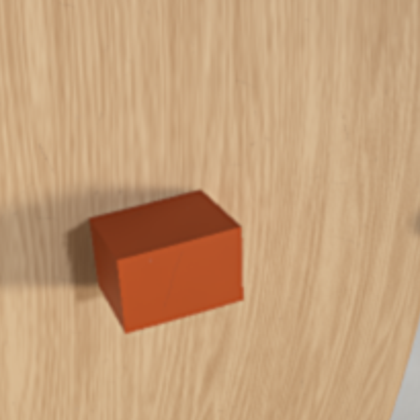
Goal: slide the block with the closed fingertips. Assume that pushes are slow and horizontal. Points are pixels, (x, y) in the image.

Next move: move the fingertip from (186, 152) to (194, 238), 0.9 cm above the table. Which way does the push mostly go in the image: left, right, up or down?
down

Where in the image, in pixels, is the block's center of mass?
(166, 258)

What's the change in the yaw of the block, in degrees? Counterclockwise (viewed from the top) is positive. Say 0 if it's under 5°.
-34
